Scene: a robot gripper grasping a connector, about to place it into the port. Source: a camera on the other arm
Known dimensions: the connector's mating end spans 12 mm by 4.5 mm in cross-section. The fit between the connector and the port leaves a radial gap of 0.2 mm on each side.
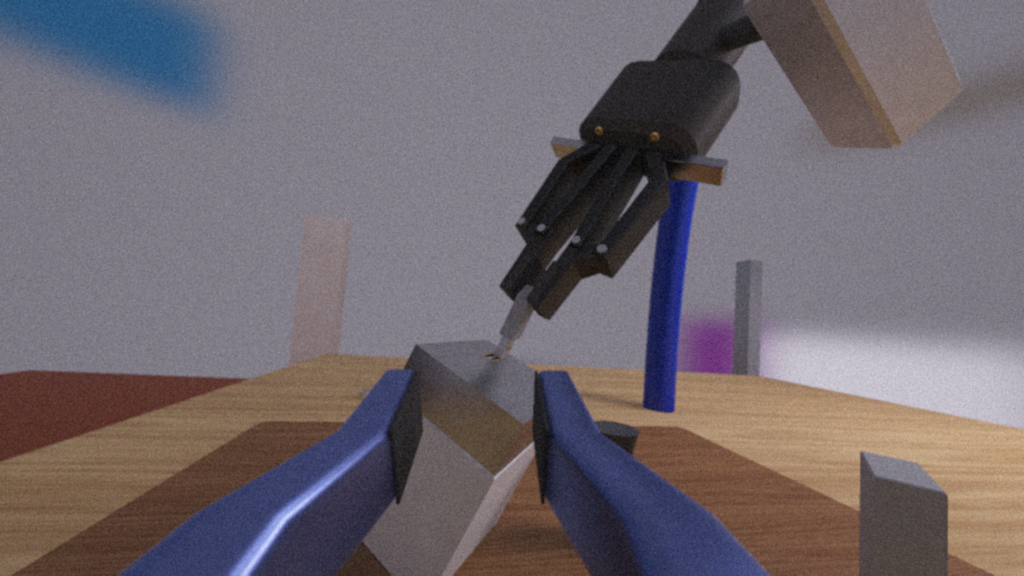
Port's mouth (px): (493, 356)
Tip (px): (500, 355)
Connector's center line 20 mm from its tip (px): (516, 323)
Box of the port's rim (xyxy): [484, 353, 502, 360]
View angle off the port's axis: 74°
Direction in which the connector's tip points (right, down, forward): [-0.43, 0.90, 0.09]
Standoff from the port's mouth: 0.3 mm
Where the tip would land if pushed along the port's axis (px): (500, 356)
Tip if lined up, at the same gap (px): (493, 356)
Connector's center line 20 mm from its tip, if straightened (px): (517, 323)
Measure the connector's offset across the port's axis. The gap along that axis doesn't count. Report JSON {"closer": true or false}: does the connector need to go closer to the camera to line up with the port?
{"closer": true}
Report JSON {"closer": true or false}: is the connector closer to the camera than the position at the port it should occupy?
{"closer": false}
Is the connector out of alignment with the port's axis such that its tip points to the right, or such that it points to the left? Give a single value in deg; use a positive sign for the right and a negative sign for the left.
2
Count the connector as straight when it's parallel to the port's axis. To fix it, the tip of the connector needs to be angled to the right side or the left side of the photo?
It needs to be angled to the left side.
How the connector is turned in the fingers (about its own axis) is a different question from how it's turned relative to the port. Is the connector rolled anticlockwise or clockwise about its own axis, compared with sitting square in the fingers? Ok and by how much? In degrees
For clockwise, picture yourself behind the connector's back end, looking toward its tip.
19° anticlockwise
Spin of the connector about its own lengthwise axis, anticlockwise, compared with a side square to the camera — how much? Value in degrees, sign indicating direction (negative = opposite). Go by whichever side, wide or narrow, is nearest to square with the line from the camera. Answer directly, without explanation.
-15
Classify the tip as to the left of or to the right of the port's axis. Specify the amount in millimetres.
2.9 mm right
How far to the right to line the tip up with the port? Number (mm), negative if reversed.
-2.9
